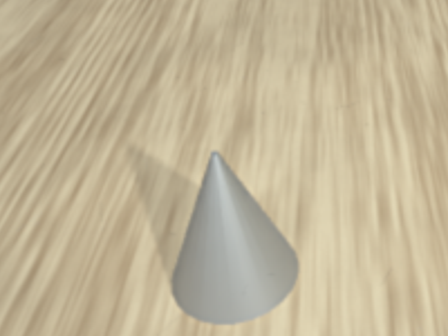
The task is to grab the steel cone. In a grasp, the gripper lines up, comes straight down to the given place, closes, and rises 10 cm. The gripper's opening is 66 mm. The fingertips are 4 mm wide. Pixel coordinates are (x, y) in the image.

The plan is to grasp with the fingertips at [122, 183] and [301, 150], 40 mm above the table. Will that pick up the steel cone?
No.
